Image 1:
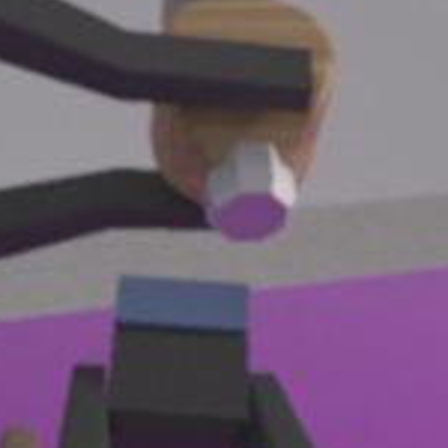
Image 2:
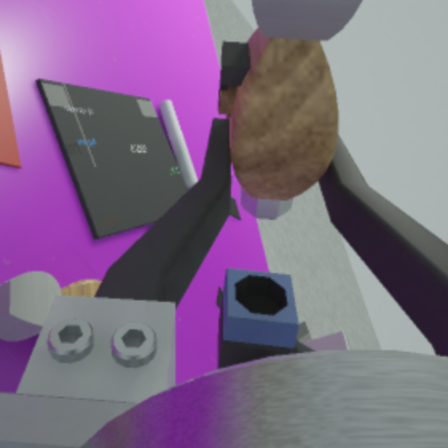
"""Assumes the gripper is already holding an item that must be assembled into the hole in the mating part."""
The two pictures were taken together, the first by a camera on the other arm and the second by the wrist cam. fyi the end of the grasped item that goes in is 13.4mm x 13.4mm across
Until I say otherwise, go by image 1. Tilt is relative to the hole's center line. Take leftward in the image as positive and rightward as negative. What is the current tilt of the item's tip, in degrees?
-5.0°
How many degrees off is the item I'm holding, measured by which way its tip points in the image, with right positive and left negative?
5.0°
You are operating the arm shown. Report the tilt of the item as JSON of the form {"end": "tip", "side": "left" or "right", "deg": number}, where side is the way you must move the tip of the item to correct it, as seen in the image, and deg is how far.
{"end": "tip", "side": "left", "deg": 5.0}
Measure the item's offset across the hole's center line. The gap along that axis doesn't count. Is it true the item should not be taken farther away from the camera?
Yes
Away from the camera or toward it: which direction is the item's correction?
Toward the camera.
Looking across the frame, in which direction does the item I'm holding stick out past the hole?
To the right.
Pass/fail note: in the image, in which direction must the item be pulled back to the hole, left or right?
Left
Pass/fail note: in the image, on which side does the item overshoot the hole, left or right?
Right
